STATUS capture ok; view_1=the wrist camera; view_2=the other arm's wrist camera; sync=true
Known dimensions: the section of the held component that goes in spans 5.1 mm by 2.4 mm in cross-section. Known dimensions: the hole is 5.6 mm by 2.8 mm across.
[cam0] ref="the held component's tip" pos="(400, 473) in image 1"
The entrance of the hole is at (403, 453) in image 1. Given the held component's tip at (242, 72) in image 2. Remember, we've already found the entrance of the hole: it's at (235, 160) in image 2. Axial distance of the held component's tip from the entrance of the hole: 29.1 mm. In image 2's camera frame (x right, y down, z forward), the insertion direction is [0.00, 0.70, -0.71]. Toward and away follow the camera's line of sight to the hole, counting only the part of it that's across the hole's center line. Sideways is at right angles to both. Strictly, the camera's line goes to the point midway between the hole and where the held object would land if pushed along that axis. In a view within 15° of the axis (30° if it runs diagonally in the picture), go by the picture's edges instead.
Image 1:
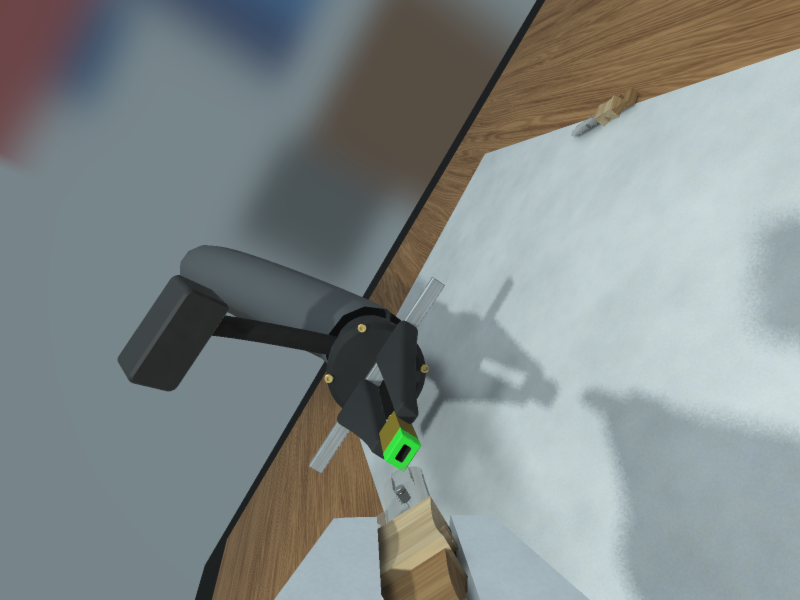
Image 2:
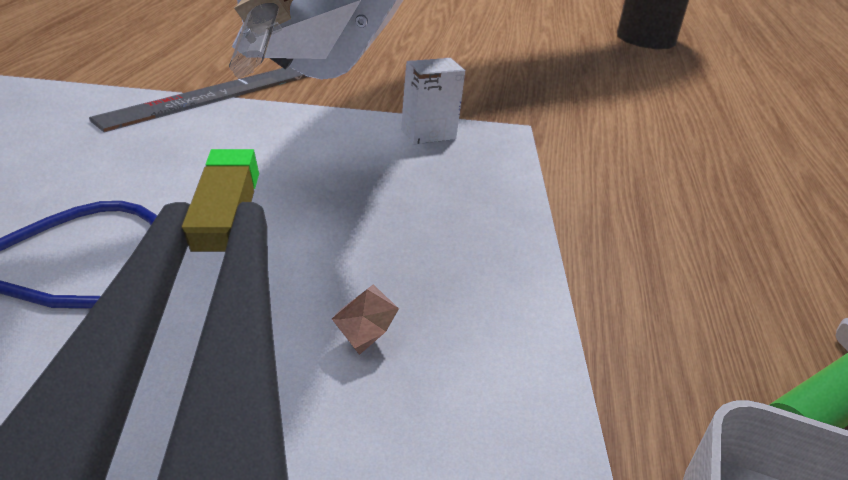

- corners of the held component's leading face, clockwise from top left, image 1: (390, 474), (407, 463), (411, 471), (394, 482)
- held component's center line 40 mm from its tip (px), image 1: (419, 562)
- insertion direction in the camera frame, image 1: [-0.11, -0.04, 0.99]
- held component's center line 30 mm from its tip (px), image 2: (261, 15)
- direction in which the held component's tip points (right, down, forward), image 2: [0.00, 0.72, -0.69]
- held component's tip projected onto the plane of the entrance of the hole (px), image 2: (218, 137)
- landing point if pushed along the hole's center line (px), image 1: (390, 435)

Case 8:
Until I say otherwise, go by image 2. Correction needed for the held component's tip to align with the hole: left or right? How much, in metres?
right, 0.0052 m

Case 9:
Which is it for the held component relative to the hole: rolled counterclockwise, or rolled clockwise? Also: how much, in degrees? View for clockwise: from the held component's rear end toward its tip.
clockwise, 26 degrees

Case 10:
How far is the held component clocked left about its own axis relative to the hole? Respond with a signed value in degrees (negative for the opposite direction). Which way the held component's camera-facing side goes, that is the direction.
26

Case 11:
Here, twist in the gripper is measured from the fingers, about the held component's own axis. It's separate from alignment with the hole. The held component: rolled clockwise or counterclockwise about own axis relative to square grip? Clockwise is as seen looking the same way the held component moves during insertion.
counterclockwise

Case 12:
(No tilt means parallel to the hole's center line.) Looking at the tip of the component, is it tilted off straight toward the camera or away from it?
Away

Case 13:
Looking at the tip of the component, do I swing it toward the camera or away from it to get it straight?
Toward

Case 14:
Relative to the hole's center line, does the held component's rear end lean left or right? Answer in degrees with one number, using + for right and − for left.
-1

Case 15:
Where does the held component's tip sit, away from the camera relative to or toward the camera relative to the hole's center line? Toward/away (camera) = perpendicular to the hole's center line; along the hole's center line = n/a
toward

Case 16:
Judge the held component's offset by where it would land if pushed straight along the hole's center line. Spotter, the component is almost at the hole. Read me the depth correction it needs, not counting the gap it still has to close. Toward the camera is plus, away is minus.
-4.7 mm

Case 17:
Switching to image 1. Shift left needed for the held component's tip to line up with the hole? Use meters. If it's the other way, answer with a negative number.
-0.0022
